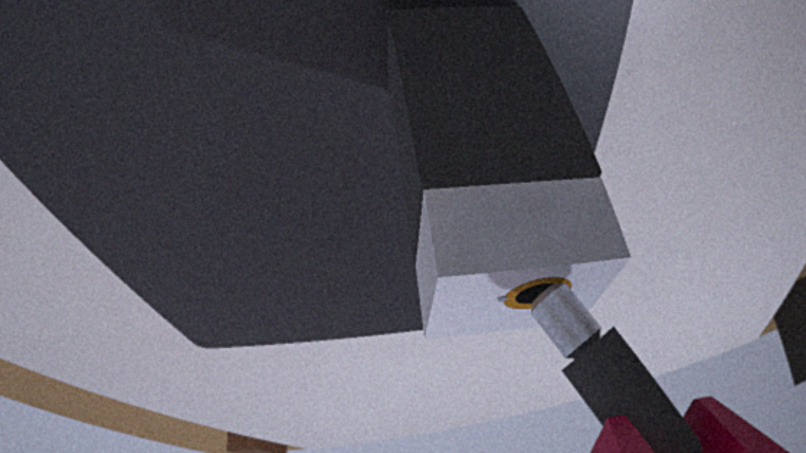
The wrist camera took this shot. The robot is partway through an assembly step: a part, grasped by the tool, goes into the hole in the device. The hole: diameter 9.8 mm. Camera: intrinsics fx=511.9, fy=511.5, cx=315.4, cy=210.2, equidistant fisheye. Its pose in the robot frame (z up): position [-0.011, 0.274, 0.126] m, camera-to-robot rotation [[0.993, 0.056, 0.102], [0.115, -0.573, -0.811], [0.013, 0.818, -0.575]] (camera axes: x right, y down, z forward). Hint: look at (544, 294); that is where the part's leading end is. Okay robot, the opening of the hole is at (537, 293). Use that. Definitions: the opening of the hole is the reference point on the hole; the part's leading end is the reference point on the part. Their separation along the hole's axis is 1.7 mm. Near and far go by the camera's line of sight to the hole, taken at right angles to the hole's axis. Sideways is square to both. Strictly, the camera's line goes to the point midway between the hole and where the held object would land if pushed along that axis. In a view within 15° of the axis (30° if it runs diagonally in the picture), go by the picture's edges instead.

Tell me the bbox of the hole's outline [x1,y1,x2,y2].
[515, 282, 560, 304]
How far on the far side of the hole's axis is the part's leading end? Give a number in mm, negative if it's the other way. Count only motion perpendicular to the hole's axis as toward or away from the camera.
-3.1
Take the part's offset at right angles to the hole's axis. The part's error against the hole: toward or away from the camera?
Toward
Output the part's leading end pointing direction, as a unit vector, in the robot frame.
[-0.47, -0.07, -0.88]
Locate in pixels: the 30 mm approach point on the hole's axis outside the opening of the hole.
(565, 438)
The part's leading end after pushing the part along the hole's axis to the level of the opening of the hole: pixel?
(542, 286)
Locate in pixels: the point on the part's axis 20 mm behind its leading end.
(605, 372)
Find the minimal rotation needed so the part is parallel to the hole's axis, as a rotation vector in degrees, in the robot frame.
[4, -28, 0]
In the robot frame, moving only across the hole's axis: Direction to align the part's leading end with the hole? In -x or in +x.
+x
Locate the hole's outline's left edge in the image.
(515, 299)
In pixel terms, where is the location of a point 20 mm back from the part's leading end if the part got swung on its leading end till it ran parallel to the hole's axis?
(564, 391)
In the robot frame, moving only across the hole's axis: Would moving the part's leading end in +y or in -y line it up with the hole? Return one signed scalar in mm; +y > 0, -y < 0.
-3.4
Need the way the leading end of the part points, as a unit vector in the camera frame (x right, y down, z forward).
[-0.49, -0.70, 0.52]
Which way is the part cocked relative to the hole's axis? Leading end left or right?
Left
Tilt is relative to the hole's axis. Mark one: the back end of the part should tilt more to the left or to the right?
left
